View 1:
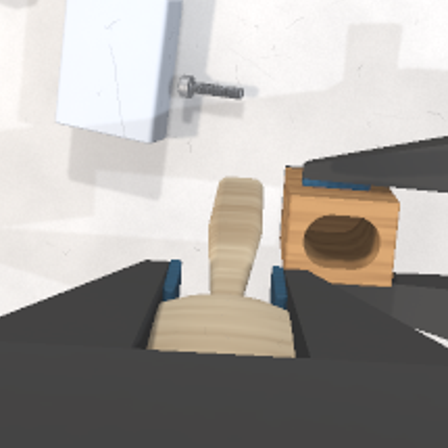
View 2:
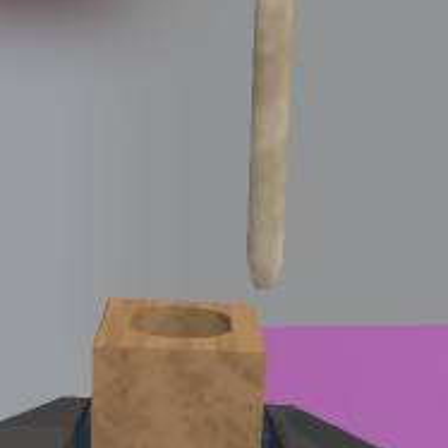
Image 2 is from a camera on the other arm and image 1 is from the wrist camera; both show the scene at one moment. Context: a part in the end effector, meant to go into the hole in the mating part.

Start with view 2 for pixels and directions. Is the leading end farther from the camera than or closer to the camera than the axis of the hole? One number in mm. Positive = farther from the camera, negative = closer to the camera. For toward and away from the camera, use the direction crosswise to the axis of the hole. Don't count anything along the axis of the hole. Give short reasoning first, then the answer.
View 2: leading end at (263, 286), hole at (180, 321)
View 1: leading end at (241, 184), hole at (341, 242)
Let g be the gap along the axis, d the offset away from view 2's camera, and s the offset to the right in view 2
s ≈ 10.4 mm
In view 2 it looks 5.3 mm out along the axis: 0.97 g + 0.22 d - 0.01 s = 5.3
In view 1 it looks -16.3 mm across the axis (right is positive): -0.9 d + 0.45 s = -16.3
Solving: g = 0.3 mm, d = 23.3 mm
Answer: +23.3
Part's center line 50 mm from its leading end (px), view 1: (233, 246)
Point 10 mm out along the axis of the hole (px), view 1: (346, 254)
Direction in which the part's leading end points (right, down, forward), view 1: [-0.04, -0.28, 0.96]
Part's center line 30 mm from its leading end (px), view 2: (271, 61)
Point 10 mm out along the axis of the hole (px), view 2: (183, 237)
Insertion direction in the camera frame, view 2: [-0.05, 0.95, 0.30]
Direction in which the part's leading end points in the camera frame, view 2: [-0.03, 0.96, 0.29]
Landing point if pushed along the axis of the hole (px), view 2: (263, 287)
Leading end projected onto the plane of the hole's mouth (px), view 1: (241, 184)
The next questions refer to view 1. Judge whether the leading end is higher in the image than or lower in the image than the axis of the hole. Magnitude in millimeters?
Higher, 13.2 mm
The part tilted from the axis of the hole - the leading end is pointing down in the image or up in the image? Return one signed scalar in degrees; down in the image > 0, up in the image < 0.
-1
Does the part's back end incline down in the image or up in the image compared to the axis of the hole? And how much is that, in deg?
Down, 1°
